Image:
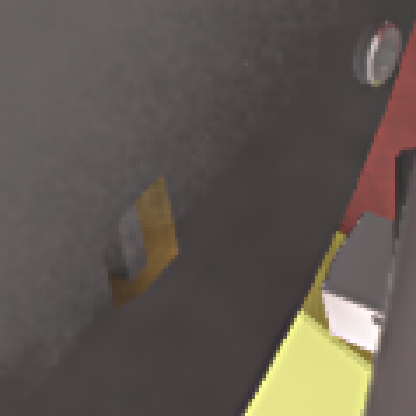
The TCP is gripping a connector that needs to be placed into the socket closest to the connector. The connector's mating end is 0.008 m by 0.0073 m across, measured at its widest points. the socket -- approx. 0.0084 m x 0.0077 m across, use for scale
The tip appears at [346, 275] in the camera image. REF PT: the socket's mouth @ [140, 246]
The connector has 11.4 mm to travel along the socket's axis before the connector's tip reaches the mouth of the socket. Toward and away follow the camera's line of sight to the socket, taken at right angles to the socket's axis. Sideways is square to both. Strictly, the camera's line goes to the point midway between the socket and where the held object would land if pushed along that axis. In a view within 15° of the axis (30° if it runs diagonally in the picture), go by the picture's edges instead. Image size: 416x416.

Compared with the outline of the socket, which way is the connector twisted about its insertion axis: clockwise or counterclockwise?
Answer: It's twisted counterclockwise.
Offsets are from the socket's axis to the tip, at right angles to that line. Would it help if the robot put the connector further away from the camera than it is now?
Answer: No
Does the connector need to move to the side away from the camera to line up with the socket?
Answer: No
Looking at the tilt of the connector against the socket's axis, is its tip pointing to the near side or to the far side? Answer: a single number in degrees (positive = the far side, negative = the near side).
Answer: -0.9
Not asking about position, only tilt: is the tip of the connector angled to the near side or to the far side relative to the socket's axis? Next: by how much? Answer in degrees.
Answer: Near side, 0.9°
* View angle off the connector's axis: 66.0°
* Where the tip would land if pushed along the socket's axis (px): [233, 231]
